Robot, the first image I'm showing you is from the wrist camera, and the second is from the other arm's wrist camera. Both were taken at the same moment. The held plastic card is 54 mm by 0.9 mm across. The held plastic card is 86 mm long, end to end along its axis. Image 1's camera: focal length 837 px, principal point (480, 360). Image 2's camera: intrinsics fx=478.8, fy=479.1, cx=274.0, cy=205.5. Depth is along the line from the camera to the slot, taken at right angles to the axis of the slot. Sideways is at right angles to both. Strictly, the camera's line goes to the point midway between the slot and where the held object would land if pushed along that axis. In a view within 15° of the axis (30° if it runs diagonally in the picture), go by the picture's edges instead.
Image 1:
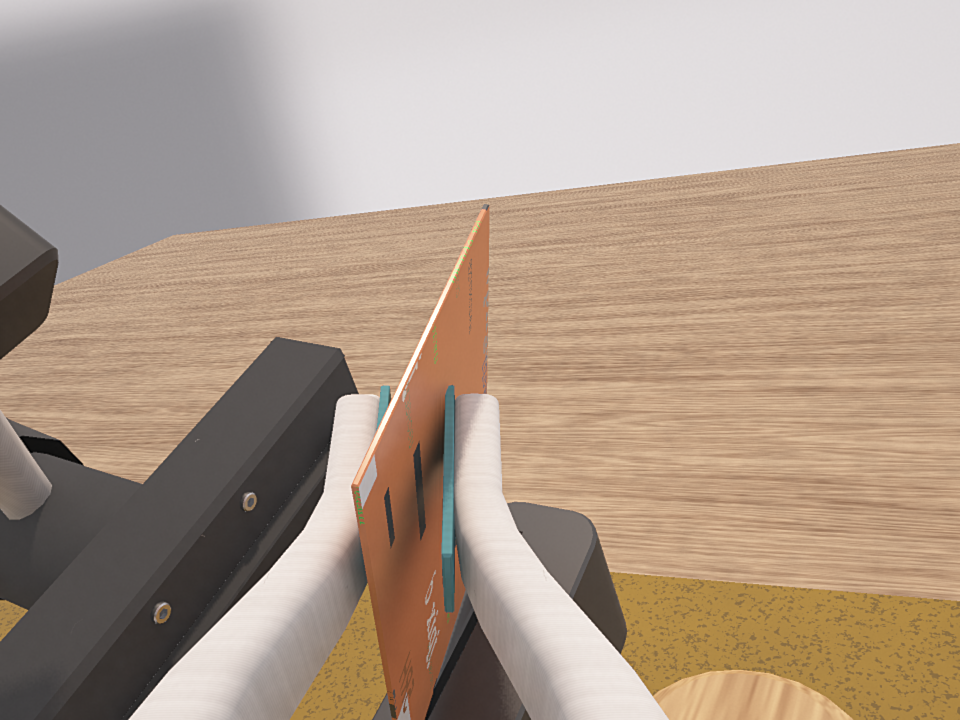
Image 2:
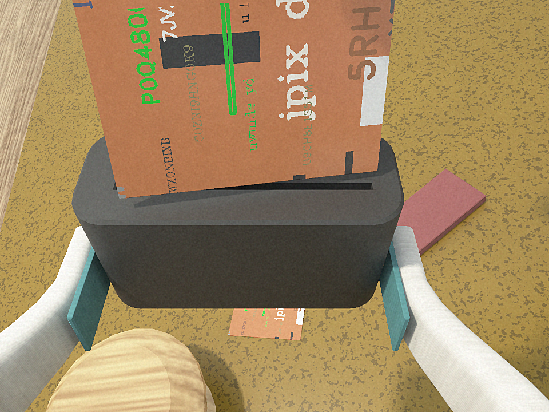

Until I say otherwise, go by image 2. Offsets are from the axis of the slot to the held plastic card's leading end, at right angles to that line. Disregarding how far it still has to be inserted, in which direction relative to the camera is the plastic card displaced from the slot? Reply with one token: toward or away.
toward
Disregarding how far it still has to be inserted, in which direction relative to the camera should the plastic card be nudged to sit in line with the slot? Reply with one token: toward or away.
away
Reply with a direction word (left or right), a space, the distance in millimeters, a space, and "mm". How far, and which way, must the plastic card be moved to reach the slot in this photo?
left 1.7 mm
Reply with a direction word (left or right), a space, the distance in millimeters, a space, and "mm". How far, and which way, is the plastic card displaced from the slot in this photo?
right 1.7 mm
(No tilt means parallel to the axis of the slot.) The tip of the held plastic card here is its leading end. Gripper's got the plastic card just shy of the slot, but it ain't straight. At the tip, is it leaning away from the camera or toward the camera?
Toward
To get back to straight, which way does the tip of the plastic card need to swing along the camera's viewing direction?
Away from the camera
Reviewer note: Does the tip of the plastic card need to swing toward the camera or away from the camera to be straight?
The tip needs to swing 18° away from the camera.
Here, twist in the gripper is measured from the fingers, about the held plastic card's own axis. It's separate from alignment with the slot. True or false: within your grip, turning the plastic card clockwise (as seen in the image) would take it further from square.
True
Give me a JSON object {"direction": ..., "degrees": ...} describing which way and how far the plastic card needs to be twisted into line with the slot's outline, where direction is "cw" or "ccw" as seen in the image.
{"direction": "cw", "degrees": 10}
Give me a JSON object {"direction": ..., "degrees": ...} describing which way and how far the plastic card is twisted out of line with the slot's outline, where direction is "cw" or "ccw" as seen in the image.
{"direction": "ccw", "degrees": 10}
